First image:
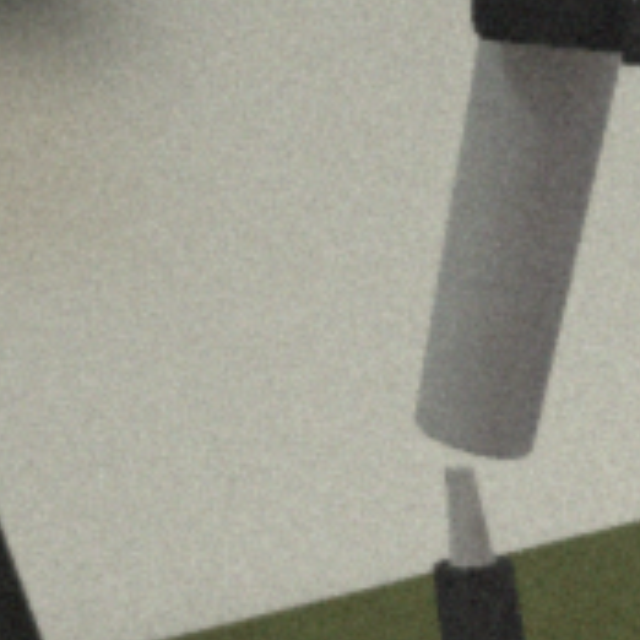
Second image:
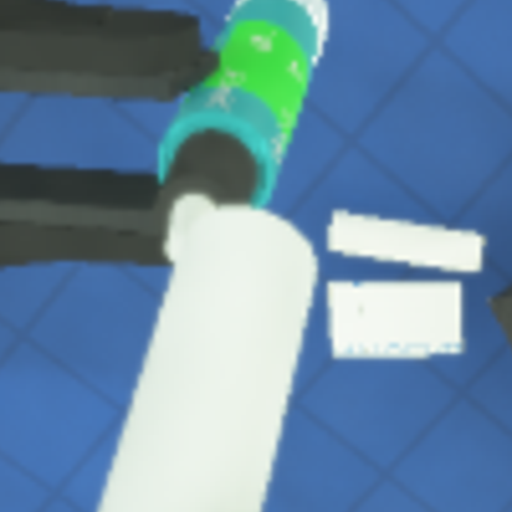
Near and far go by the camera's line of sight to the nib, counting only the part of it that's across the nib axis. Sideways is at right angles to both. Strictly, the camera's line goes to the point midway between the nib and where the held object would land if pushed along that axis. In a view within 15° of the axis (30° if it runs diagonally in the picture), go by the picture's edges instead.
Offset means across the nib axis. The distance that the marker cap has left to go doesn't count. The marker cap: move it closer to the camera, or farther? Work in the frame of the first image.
Closer
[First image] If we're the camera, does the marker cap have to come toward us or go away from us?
toward us
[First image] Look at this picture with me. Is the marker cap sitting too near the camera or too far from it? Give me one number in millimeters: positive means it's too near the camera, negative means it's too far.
-5.2 mm
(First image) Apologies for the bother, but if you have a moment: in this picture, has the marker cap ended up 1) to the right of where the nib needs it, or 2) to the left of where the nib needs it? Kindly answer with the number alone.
1
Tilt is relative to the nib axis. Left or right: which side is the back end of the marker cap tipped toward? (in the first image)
Right
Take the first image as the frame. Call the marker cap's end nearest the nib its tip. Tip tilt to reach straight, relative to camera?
13° toward the camera.
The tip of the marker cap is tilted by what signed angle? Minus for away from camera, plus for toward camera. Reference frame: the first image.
-13°
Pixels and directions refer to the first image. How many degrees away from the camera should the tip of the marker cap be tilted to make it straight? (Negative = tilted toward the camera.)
-13°
